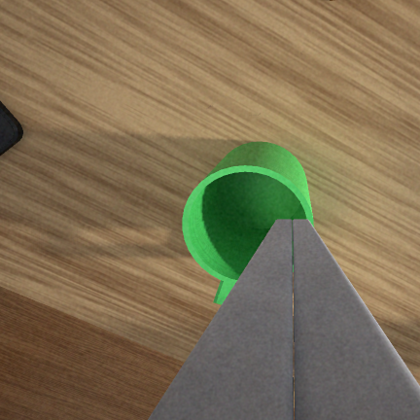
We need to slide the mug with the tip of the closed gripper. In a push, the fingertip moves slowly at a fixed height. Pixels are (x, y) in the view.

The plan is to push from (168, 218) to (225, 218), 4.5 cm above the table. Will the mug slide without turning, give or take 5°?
Yes.
